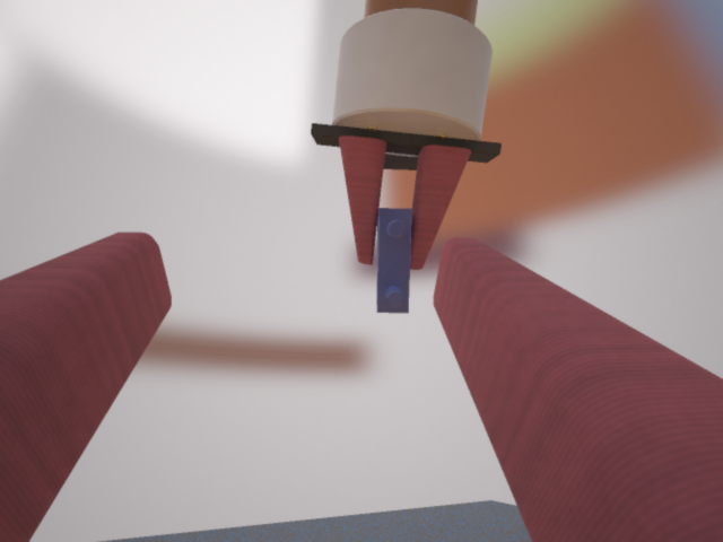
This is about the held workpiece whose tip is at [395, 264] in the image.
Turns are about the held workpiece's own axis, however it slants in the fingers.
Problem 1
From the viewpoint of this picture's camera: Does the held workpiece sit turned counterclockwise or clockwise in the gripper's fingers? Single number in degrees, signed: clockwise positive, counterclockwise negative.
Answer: -6
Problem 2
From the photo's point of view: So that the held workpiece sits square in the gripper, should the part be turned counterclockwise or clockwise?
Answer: Clockwise
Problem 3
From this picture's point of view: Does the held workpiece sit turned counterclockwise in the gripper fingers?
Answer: Yes
